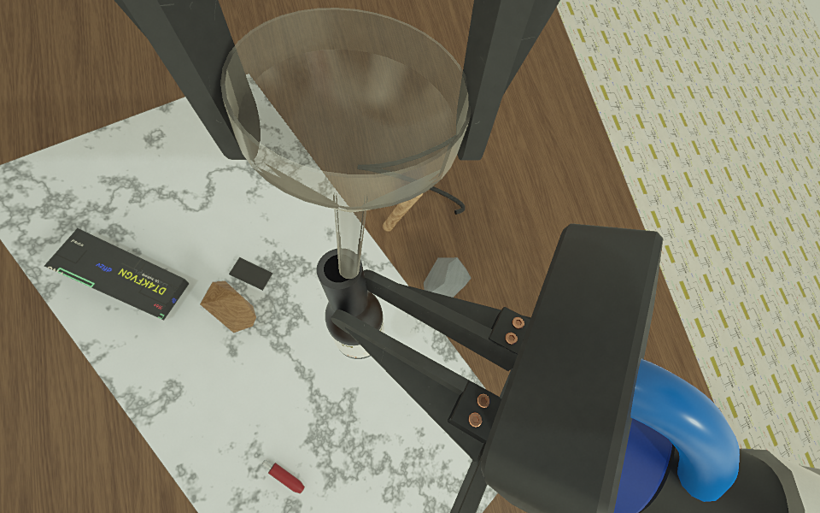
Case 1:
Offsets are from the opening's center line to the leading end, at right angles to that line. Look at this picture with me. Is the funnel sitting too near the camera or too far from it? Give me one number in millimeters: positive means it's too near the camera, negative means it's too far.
+2 mm

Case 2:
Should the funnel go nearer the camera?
No

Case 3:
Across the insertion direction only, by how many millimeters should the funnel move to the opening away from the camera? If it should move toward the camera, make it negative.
+2 mm

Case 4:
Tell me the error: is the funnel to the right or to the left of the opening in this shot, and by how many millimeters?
To the right, 4 millimeters

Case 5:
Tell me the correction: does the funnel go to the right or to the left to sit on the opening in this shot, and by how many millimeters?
To the left, 4 millimeters

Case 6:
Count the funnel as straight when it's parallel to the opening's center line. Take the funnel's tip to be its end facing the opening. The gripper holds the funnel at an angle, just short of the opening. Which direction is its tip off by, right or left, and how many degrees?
Left, 7 degrees

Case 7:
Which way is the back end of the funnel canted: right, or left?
It's canted right.
